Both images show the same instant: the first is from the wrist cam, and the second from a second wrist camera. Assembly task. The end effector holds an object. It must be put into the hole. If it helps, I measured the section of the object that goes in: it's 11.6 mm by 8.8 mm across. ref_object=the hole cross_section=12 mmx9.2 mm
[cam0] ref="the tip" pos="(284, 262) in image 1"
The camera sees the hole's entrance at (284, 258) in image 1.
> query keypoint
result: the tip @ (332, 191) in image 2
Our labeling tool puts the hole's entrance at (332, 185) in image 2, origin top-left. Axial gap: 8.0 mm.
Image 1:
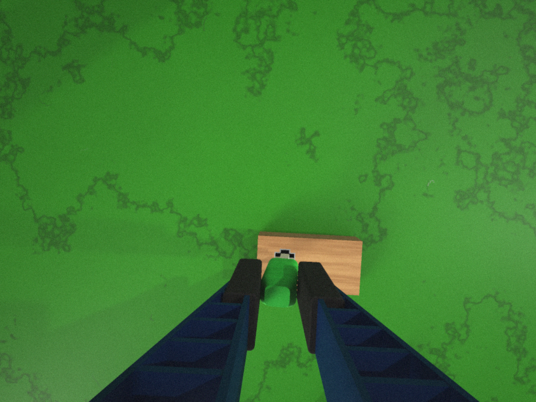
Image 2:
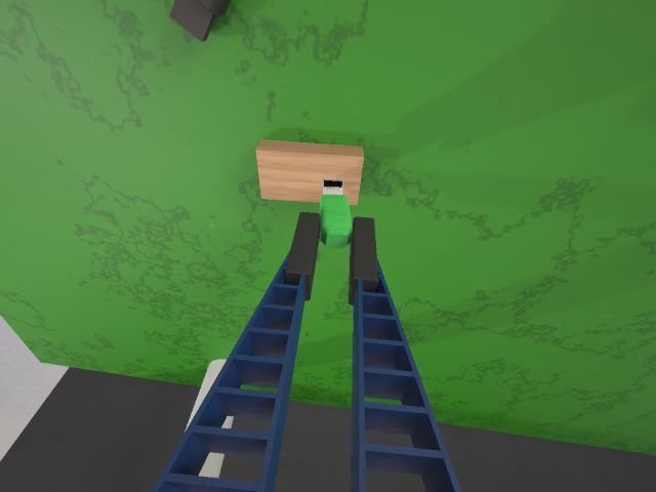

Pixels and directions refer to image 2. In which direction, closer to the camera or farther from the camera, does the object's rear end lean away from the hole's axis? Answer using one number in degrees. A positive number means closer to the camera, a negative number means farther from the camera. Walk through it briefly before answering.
If it were straight, the object would be seen about 31° from end-on
It's seen about 30° from end-on
Its rear end leans 31 - 30 = 1° closer to the camera, so its tip points farther from the camera
So: +1
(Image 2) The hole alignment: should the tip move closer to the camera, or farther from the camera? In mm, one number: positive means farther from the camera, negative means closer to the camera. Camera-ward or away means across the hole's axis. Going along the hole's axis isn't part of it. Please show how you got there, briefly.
Image 2: tip at (332, 191), hole at (332, 185)
Image 1: tip at (284, 262), hole at (284, 258)
Let g be the gap along the axis, d the offset away from image 2's camera, and s the offset to the right in image 2
s ≈ 0.0 mm
In image 2 it looks 3.8 mm out along the axis: 0.49 g + 0.87 d = 3.8
In image 1 it looks 2.2 mm out along the axis: 0.26 g - 0.96 d - 0.07 s = 2.2
Solving: g = 8.0 mm, d = -0.1 mm
So: +0.1
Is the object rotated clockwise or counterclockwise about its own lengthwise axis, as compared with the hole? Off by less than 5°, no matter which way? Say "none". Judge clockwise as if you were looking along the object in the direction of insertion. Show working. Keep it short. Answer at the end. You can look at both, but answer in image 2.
Across its tip, its midline runs from (323, 191) to (341, 191)
Matched to the hole, that would run from (323, 191) to (341, 191)
So it's rolled about 0°
So: none
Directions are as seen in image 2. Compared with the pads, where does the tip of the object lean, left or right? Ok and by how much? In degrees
left, 6°
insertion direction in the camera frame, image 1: [0.04, -0.05, 1.00]
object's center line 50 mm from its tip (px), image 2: (336, 241)
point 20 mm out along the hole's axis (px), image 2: (331, 201)
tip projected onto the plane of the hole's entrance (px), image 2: (332, 185)
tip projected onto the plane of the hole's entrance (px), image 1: (284, 258)
